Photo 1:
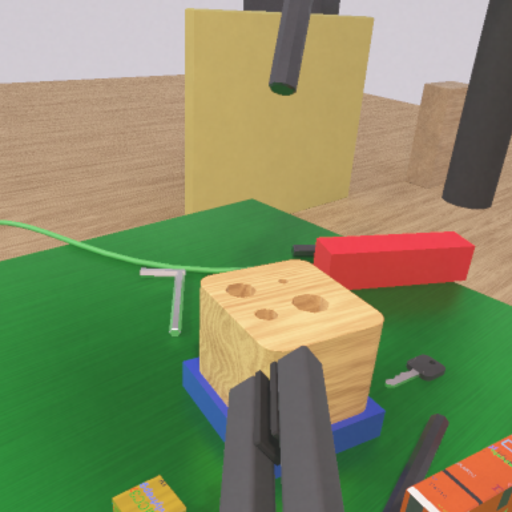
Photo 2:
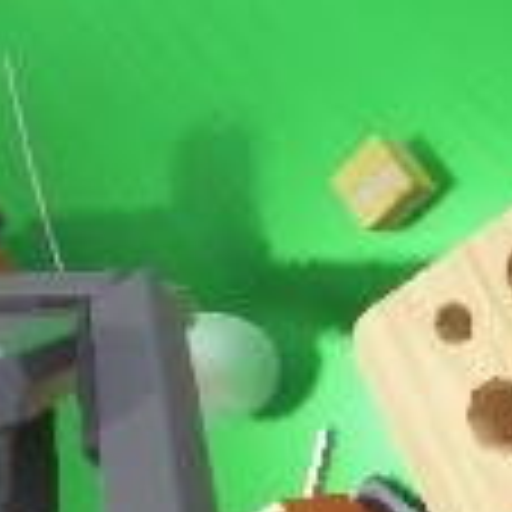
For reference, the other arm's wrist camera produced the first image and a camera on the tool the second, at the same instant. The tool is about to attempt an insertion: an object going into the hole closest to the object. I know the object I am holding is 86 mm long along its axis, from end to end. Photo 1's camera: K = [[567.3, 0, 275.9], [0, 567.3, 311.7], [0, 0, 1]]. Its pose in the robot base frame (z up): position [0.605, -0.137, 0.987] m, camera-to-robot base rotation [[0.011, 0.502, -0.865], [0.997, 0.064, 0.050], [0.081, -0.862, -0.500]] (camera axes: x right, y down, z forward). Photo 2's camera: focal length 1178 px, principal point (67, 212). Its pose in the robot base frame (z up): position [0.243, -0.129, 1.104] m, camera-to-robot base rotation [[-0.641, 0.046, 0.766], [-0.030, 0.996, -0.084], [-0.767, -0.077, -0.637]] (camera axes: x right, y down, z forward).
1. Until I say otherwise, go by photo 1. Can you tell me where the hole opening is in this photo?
(266, 313)

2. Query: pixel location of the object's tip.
(281, 90)

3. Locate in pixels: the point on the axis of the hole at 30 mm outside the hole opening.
(272, 249)

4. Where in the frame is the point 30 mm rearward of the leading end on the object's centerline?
(297, 8)

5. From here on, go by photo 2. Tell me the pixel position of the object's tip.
(173, 309)

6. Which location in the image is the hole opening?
(453, 324)

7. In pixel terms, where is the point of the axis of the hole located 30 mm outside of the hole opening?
(373, 321)

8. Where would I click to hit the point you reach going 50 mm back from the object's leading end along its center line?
(87, 347)

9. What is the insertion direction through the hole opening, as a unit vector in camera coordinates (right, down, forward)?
[0.77, 0.08, 0.64]

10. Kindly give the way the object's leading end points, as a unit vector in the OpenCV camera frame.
[0.32, -0.03, 0.95]

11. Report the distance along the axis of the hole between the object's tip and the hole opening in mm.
90.6 mm

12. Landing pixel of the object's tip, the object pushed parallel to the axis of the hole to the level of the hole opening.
(456, 319)

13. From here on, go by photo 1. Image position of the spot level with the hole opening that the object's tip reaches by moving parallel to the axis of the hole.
(264, 312)

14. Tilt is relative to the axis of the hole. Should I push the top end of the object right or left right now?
Left

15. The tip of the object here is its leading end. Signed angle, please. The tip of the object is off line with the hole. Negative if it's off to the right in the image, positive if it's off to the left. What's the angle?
6°

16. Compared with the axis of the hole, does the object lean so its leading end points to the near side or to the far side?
near side

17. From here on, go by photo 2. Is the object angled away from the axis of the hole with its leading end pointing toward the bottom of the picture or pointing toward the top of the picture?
up

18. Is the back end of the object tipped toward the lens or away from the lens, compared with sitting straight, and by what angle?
Toward the lens, 31°

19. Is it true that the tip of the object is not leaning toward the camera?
Yes

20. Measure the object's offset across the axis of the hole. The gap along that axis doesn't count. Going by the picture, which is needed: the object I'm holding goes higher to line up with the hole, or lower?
lower

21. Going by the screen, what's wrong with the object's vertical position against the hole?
It's high
